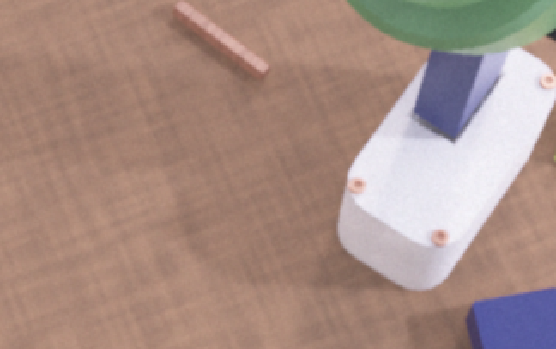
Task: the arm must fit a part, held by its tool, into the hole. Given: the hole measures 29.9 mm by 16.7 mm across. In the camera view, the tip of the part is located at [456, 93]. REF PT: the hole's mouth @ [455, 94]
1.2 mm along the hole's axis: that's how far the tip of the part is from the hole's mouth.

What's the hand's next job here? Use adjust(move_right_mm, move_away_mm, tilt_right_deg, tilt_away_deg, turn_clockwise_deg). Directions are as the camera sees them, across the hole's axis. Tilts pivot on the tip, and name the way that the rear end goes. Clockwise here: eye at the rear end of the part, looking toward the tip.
adjust(0.0, -0.1, 0, 0, 0)

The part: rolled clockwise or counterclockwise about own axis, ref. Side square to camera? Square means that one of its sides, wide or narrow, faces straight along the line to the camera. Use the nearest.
clockwise
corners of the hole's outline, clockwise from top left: [458, 48], [501, 74], [453, 142], [410, 115]
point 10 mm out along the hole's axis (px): [460, 81]
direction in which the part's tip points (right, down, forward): [0.01, 0.34, 0.94]
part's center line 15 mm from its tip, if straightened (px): [463, 72]
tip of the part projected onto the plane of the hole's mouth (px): [456, 94]
